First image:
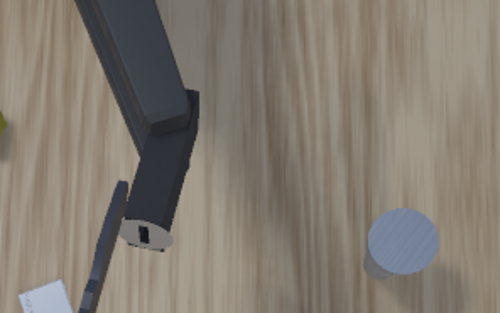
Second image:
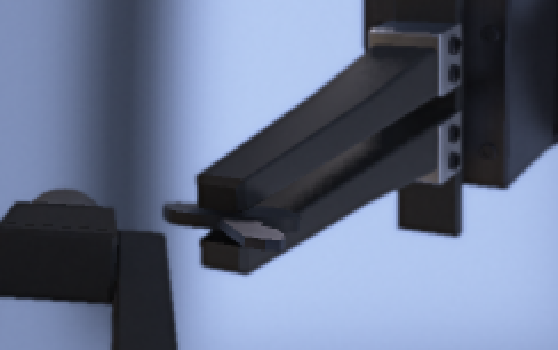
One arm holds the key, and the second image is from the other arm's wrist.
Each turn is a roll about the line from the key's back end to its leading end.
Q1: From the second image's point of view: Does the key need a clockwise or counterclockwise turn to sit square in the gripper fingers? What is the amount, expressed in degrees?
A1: Counterclockwise, 8 degrees
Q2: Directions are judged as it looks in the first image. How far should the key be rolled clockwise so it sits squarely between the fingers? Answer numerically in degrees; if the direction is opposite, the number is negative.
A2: 8
